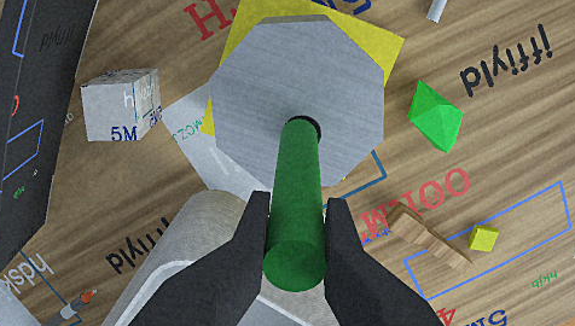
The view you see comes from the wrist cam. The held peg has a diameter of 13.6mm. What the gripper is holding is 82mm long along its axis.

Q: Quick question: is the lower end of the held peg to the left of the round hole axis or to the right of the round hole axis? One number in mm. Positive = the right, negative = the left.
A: -1.0
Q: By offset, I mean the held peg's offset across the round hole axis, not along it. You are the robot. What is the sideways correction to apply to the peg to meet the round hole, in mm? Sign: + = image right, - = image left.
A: +1.0 mm
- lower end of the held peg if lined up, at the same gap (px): [301, 135]
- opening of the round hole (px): [301, 133]
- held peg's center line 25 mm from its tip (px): [298, 162]
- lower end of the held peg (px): [298, 136]
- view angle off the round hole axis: 19°
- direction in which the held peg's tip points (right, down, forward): [0.01, -0.44, 0.90]
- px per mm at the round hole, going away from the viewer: 2.5
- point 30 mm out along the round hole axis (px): [301, 164]
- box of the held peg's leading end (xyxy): [280, 119, 317, 153]
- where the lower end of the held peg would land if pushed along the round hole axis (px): [298, 135]
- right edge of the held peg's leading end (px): [317, 136]
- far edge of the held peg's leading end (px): [298, 153]
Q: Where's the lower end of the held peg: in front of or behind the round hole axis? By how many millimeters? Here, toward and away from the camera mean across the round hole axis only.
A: behind, 0.5 mm
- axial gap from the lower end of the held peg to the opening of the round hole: 1.4 mm
